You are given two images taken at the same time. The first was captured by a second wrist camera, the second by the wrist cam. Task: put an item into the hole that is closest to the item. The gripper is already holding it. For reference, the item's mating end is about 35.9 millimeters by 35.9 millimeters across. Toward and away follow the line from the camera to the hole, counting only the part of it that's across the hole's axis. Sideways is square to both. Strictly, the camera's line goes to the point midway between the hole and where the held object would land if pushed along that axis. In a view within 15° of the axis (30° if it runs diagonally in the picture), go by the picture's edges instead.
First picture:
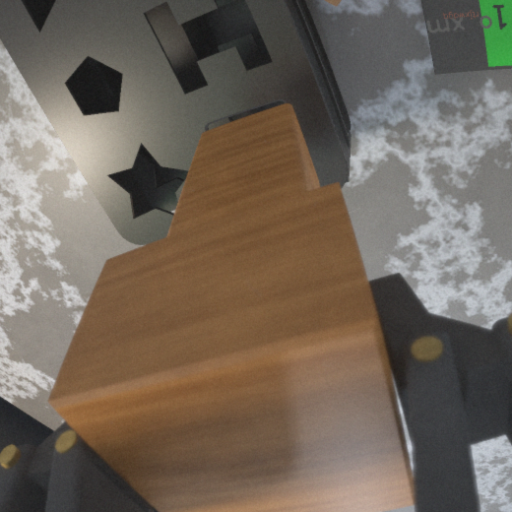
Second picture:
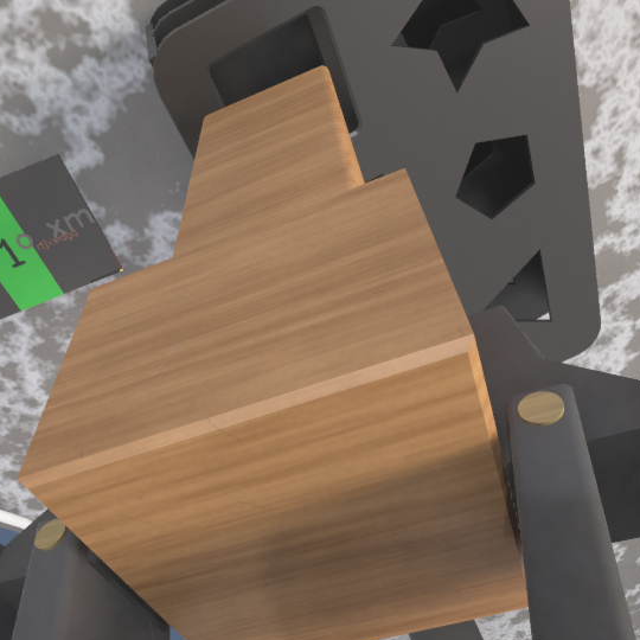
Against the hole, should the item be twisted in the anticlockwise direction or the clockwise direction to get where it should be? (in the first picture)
anticlockwise
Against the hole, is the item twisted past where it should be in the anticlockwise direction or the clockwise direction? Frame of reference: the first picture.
clockwise
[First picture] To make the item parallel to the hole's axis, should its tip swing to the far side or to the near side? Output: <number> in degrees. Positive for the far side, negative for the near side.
-6
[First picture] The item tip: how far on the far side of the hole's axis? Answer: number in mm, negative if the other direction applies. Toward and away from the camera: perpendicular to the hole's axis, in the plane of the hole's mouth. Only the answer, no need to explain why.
-9
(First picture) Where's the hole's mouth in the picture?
(259, 149)
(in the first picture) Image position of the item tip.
(261, 157)
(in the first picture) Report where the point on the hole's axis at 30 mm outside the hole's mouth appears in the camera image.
(245, 178)
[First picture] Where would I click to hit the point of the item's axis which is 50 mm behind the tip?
(260, 217)
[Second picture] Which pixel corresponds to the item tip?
(287, 153)
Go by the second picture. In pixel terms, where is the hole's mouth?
(287, 100)
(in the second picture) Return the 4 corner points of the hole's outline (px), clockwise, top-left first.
(206, 68), (320, 6), (361, 128), (259, 181)
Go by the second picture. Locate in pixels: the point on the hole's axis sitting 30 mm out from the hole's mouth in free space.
(308, 127)
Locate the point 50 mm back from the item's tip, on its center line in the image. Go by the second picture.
(292, 236)
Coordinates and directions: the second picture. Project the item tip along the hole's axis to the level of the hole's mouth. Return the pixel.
(271, 128)
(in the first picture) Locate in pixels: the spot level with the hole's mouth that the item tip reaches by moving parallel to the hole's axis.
(271, 134)
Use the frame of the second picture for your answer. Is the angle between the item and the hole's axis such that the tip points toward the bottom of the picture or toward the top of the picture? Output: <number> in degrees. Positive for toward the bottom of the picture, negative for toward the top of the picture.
-3
